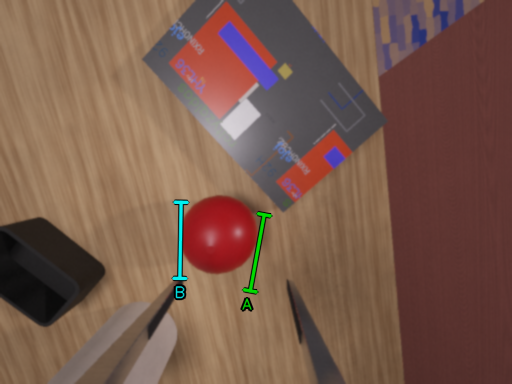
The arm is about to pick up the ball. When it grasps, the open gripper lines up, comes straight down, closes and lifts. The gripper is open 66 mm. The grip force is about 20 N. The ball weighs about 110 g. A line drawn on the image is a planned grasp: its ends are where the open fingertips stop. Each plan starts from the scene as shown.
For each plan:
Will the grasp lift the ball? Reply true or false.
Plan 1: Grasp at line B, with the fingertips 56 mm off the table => false
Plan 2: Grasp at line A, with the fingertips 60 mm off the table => false
